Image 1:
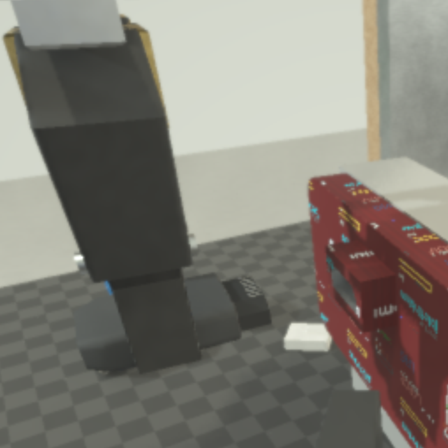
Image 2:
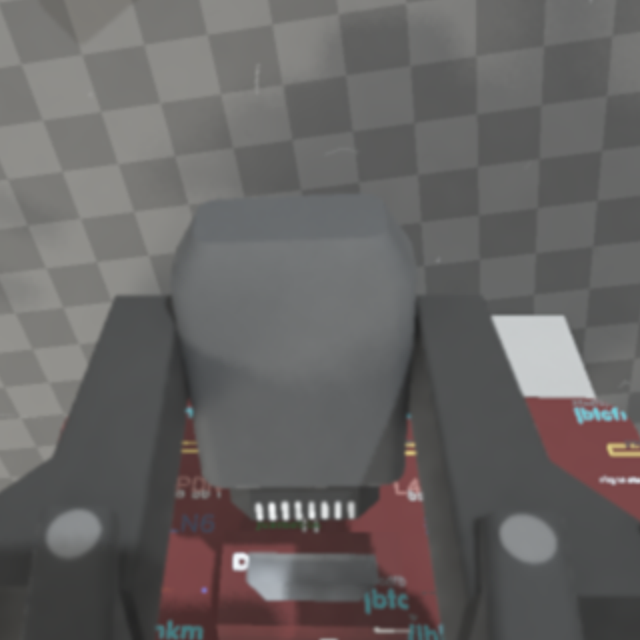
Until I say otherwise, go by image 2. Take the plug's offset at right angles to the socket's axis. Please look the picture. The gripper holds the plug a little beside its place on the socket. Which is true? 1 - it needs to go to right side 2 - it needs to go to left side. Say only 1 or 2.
1
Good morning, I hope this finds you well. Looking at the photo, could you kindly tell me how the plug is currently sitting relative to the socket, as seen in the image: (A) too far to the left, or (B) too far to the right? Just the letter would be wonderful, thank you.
A
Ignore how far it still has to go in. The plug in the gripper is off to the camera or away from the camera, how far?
To the camera, 3.4 mm.
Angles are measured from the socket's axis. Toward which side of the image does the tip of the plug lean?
Right
